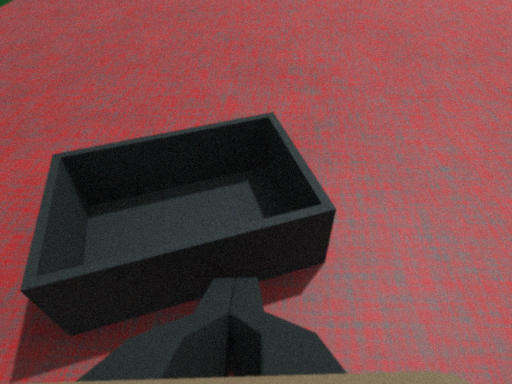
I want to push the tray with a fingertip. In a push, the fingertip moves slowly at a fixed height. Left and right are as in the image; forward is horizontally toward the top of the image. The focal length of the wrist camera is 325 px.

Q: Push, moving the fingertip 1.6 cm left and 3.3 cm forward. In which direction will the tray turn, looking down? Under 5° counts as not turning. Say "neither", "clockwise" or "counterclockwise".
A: neither

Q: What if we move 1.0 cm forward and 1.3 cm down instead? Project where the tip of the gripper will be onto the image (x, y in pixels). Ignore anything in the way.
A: [239, 293]

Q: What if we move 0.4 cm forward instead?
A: [237, 291]

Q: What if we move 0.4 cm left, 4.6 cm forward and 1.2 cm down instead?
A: [234, 224]
